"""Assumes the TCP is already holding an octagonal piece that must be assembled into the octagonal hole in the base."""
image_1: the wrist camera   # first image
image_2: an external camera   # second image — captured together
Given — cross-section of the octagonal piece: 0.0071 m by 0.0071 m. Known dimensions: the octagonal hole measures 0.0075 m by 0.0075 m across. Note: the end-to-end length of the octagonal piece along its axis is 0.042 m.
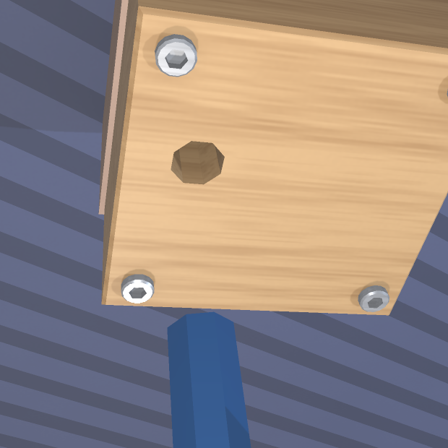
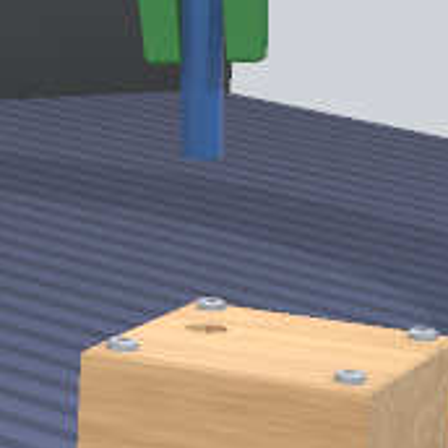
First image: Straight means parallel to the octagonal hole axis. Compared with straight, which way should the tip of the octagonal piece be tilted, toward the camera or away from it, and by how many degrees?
Away from the camera, 5°
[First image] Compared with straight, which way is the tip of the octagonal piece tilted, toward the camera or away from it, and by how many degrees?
Toward the camera, 5°
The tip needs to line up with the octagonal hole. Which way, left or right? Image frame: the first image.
right
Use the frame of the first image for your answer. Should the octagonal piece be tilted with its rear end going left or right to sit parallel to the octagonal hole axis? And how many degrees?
right, 2°
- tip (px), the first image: (200, 332)
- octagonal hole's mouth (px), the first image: (197, 163)
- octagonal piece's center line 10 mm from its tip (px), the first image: (208, 420)
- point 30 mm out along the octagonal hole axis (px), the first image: (222, 319)
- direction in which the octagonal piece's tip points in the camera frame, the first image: [-0.11, -0.66, 0.74]
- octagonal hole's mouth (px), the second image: (206, 328)
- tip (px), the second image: (201, 154)
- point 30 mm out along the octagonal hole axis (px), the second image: (214, 166)
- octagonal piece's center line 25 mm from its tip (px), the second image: (203, 17)
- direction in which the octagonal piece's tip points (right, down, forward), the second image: [-0.07, 0.92, 0.38]
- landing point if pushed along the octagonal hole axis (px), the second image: (192, 326)
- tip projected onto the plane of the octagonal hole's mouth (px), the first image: (179, 162)
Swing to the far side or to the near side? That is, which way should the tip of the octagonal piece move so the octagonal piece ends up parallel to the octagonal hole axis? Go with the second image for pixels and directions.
near side
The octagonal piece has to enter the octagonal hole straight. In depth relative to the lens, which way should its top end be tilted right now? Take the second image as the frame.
Away from the lens
